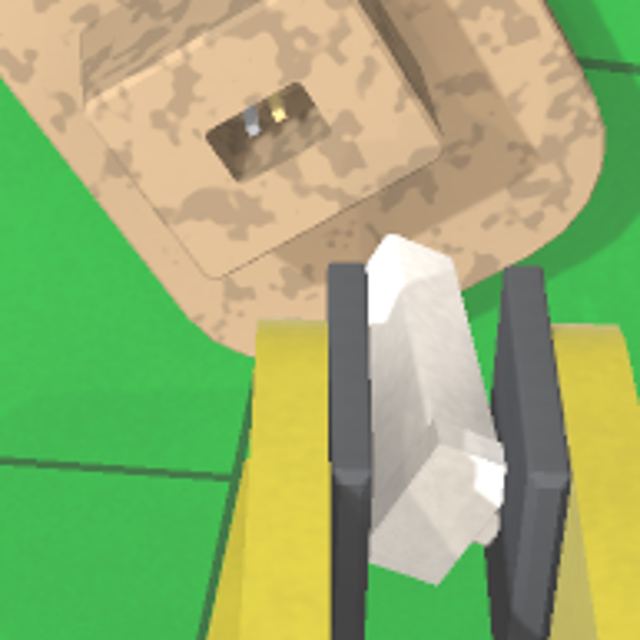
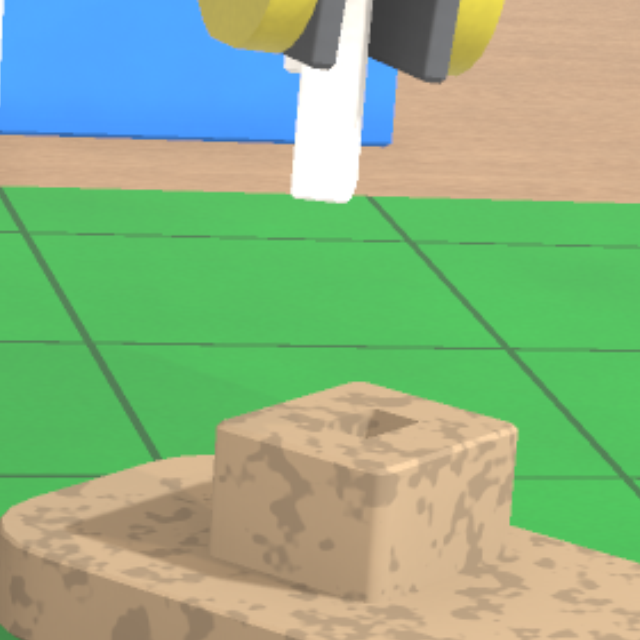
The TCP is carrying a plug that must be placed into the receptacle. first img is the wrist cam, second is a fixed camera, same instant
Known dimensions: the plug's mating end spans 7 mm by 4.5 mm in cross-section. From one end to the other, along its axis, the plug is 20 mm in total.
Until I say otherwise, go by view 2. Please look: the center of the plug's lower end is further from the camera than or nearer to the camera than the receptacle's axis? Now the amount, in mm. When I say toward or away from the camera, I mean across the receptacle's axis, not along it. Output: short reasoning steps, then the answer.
View 2: tip at (323, 192), receptacle at (369, 423)
View 1: tip at (391, 287), receptacle at (268, 133)
Let g be the gap along the axis, d the offset away from view 2's camera, and s the offset to the right in view 2
s ≈ -4.9 mm
In view 2 it looks 17.2 mm out along the axis: 0.96 g + 0.29 d = 17.2
In view 1 it looks 10.1 mm out along the axis: 0.5 g + 0.72 d - 0.48 s = 10.1
Solving: g = 18.6 mm, d = -2.1 mm
=> 2.1 mm nearer

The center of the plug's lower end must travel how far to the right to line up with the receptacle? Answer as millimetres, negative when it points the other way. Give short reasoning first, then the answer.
Tip at (323, 192), receptacle at (369, 423)
Gap along the axis ≈ 18.7 mm
Pushed straight in, it lands at (306, 426)
Its miss has a component of 63.1 px to the left
Scale that way ≈ 12.93 px/mm
Offset = 63.1 / 12.93 = 4.9 mm
=> 4.9

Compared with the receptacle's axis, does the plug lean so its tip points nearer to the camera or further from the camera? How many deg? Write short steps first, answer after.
Tip at (323, 192)
10 mm back along its center line: (334, 63)
If it were straight, that would be at (333, 64)
The difference has a component of 1.0 px further from the camera
At about 2.69 px/mm, that's 1.0 / 2.69 = 0.4 mm
Its rear end leans asin(0.4 / 10) = 2° that way, so its tip points nearer to the camera
=> 2° nearer

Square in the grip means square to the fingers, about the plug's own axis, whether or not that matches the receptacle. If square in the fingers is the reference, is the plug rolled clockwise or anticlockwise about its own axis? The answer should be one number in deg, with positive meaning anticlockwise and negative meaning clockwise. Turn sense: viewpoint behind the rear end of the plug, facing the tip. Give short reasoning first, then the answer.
Across its tip, its midline runs from (294, 189) to (353, 196)
Square in the fingers, that would run from (296, 192) to (350, 193)
So it's rolled about 28° clockwise
=> -28

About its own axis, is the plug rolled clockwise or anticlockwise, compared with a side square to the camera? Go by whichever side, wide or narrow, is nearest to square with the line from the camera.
Clockwise

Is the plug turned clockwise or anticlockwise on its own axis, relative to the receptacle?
Anticlockwise

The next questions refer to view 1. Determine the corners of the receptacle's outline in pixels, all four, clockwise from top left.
(201, 134), (298, 79), (334, 133), (239, 186)

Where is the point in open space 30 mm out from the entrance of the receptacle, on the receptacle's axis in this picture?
(323, 411)

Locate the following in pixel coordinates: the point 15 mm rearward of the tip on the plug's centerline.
(425, 452)

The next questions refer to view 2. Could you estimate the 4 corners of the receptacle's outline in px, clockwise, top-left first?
(316, 425), (372, 407), (421, 421), (366, 439)

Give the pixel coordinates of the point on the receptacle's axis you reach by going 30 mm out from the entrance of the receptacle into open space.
(399, 46)

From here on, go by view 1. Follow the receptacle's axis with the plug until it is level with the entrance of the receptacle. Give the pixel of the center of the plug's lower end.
(350, 129)
